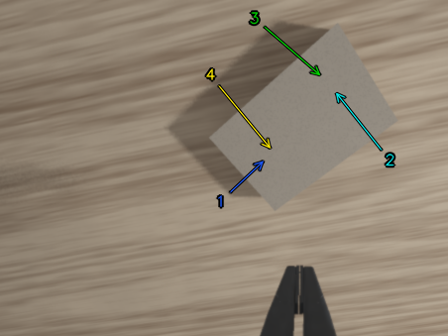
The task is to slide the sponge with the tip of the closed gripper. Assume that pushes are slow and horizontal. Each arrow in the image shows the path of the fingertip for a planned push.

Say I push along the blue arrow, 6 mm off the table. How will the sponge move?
It slides along with almost no turn.
